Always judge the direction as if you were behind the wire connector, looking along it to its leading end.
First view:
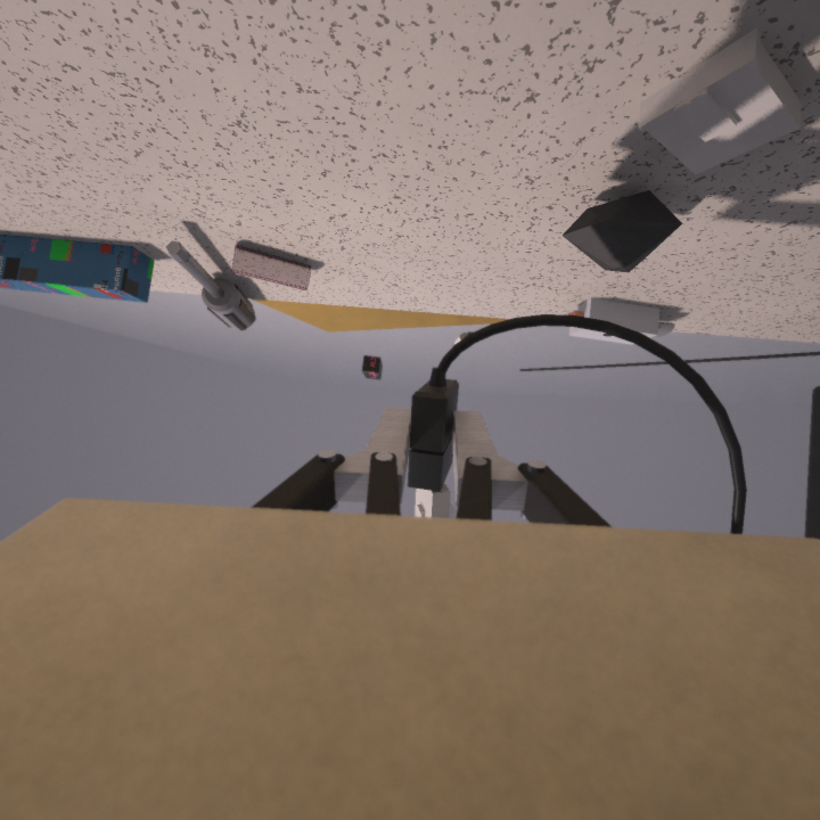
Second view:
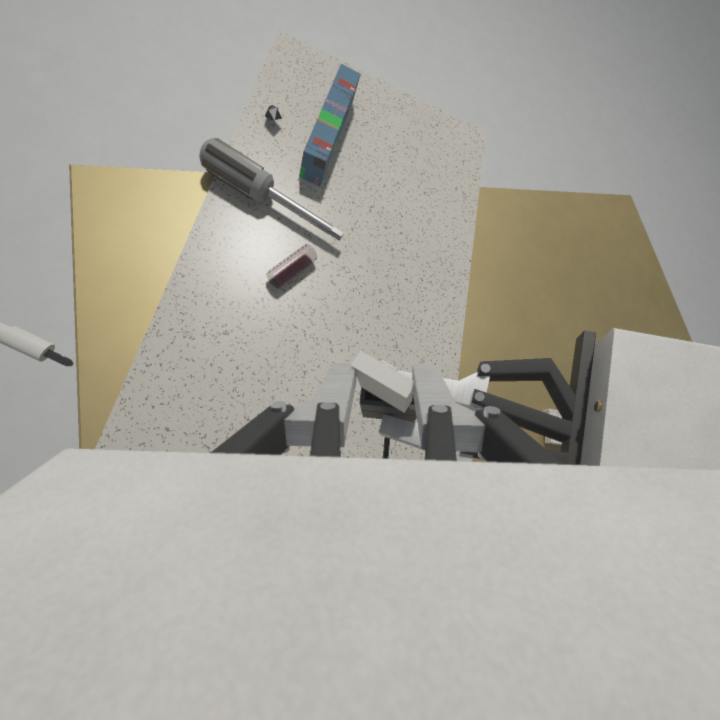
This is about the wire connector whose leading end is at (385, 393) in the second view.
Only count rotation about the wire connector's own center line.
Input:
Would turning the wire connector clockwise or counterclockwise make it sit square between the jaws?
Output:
Counterclockwise

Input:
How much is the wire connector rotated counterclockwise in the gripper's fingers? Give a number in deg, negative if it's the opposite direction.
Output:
-31

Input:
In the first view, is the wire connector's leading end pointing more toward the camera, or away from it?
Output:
Toward
